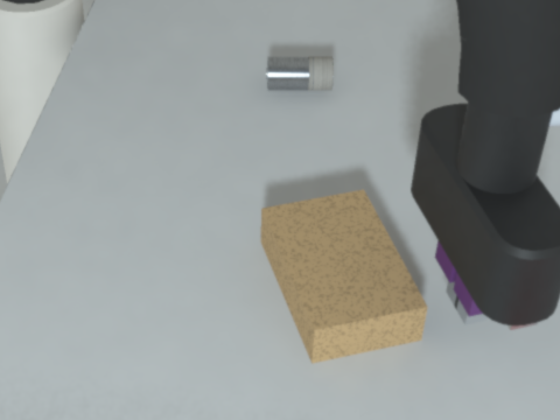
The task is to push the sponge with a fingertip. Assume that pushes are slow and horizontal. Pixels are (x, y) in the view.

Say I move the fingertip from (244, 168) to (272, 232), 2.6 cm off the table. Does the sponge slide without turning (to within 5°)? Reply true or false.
false
